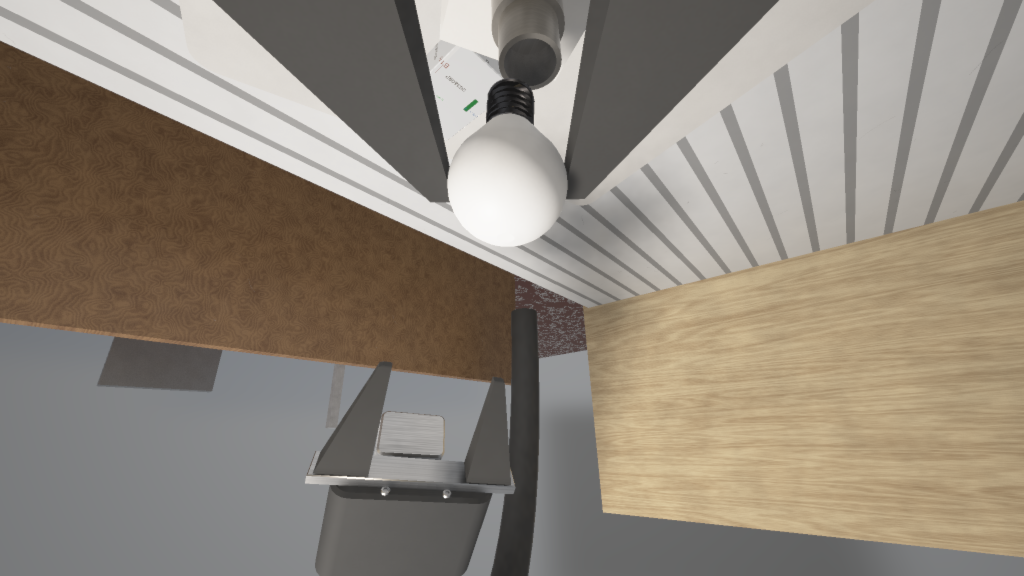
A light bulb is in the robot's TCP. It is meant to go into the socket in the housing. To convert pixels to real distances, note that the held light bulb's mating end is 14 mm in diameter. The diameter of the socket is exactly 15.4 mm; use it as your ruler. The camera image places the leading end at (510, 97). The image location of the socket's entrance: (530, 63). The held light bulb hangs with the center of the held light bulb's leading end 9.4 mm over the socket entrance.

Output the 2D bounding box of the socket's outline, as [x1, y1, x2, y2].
[503, 38, 556, 86]
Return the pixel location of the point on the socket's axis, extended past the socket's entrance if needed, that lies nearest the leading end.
(531, 87)
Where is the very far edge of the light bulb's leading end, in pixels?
(512, 115)
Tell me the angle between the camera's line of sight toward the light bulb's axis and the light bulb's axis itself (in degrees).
41
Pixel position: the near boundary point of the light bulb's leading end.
(509, 76)
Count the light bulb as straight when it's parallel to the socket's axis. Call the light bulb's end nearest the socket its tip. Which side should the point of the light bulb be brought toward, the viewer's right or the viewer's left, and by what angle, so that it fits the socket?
The viewer's left, 3°
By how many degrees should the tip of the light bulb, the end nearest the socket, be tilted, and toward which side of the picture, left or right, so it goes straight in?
3° to the left
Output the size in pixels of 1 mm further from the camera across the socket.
3.1
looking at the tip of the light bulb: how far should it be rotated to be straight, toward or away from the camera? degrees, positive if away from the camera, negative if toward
-2°
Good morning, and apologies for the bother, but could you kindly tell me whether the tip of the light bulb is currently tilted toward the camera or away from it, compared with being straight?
Away
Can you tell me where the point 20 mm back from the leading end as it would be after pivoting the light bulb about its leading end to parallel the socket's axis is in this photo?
(512, 152)
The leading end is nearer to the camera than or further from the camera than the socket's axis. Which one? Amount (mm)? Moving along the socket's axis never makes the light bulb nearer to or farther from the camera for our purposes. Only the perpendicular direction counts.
3.0 mm further
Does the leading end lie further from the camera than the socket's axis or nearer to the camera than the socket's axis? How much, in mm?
3.0 mm further
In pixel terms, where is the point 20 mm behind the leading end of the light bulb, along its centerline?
(508, 150)
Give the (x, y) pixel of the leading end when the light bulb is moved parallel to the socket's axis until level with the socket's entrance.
(510, 74)
